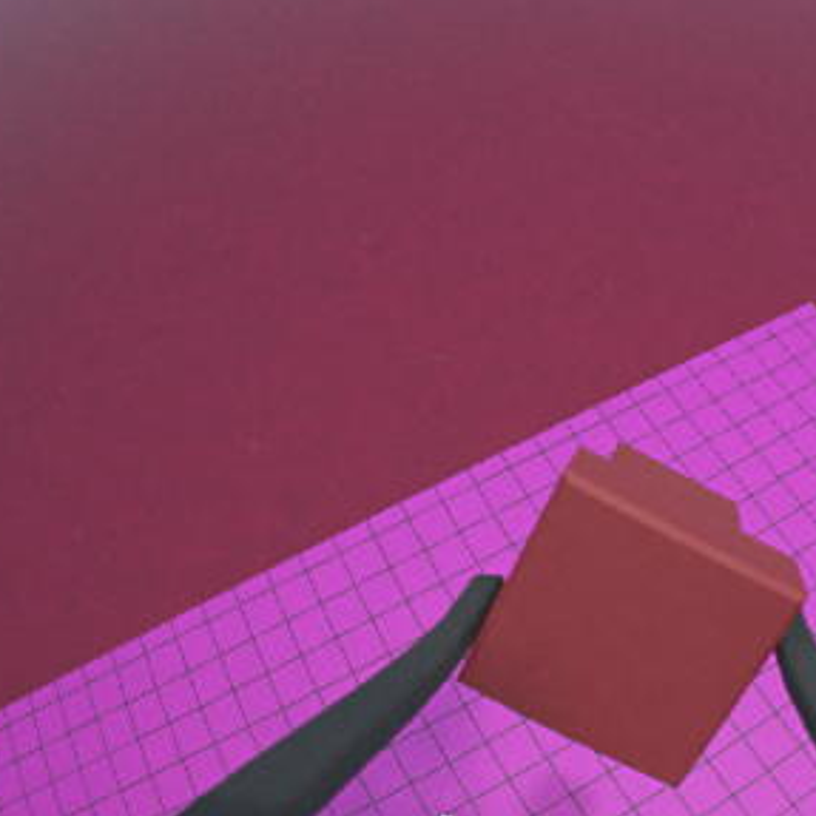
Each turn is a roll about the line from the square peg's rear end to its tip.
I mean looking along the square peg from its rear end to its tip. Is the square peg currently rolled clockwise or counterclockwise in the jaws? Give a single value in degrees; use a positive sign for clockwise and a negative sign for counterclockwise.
29

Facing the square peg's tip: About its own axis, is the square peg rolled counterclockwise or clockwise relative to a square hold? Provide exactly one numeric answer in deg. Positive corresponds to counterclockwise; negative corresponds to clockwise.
29

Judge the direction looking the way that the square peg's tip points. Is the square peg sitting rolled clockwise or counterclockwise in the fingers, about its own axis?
Clockwise
